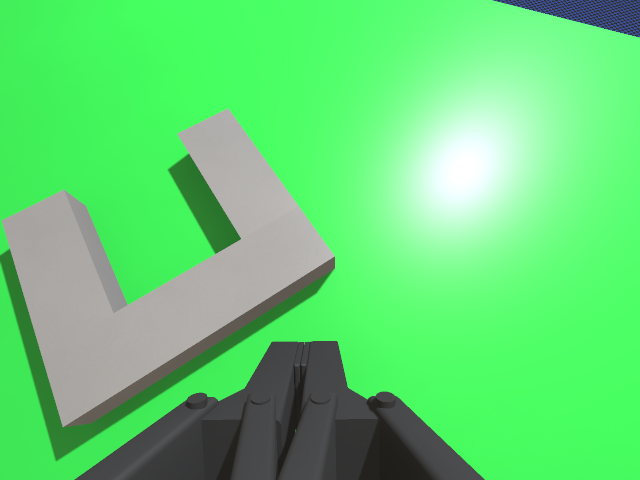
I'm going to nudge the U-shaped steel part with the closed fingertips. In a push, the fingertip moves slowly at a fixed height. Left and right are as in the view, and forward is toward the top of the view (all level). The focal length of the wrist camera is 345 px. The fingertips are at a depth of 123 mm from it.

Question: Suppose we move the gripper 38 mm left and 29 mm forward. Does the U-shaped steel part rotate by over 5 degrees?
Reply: No

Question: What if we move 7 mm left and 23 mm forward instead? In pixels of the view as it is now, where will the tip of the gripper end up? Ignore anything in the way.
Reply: [287, 306]
